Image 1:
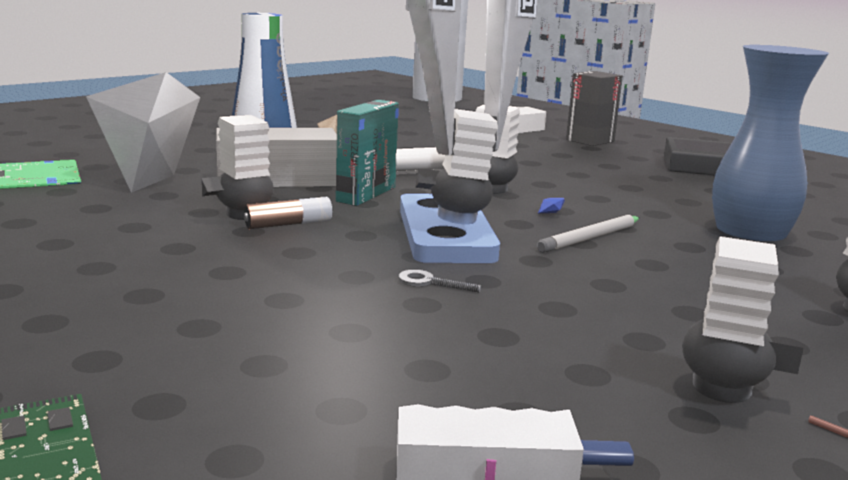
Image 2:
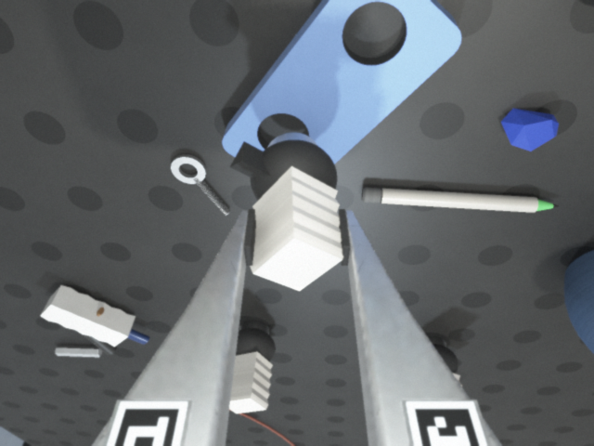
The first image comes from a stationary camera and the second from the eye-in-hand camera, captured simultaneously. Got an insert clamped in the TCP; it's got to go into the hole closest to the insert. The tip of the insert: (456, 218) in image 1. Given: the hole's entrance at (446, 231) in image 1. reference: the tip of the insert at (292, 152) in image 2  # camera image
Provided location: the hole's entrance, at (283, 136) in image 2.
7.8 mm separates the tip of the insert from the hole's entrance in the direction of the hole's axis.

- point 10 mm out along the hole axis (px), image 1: (447, 214)
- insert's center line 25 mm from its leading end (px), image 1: (464, 175)
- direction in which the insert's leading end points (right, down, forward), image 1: [-0.15, 0.94, 0.30]
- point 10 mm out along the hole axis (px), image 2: (281, 150)
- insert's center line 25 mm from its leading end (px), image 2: (294, 195)
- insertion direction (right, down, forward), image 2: [0.07, -0.73, 0.68]
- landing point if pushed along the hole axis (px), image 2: (294, 141)
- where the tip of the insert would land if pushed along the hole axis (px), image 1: (455, 231)
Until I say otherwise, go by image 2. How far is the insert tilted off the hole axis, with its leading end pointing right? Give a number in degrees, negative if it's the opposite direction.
-6
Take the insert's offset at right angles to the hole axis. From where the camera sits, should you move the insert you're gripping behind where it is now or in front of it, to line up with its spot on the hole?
In front
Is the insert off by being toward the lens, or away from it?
Away from the lens, 2.0 mm.
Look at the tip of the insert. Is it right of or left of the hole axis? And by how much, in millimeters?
5.0 mm right
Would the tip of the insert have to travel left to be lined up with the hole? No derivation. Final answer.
yes
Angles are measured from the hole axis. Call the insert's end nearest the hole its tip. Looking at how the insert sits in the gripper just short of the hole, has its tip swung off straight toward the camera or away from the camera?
Its tip has swung 2° toward the camera.
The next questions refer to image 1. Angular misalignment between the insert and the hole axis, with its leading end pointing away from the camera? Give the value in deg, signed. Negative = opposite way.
-2
